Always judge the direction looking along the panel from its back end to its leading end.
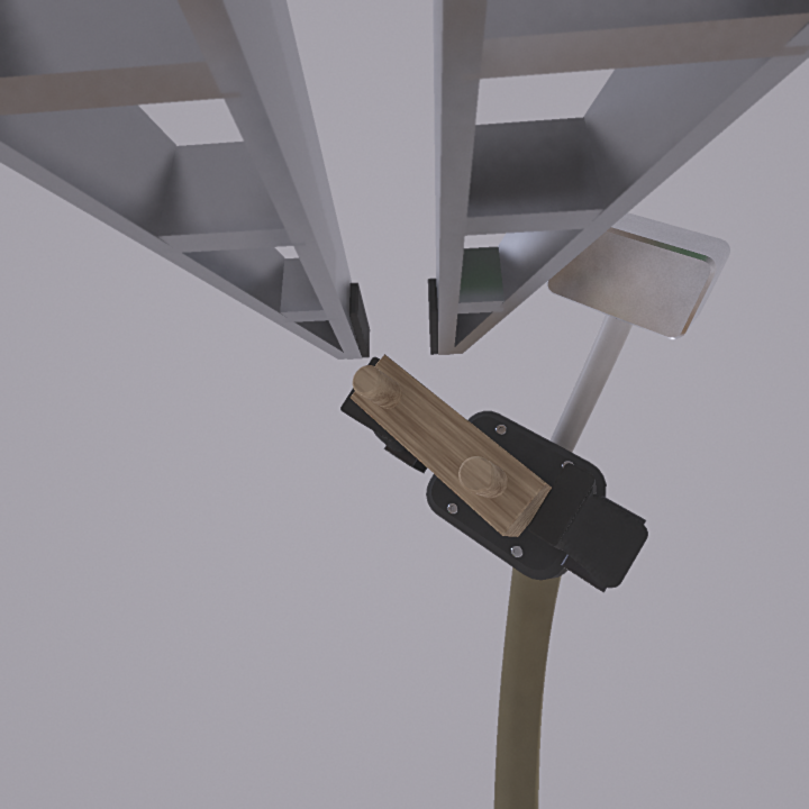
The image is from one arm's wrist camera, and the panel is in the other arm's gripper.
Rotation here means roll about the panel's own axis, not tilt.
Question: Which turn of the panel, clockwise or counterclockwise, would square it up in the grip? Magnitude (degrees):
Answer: clockwise, 9°
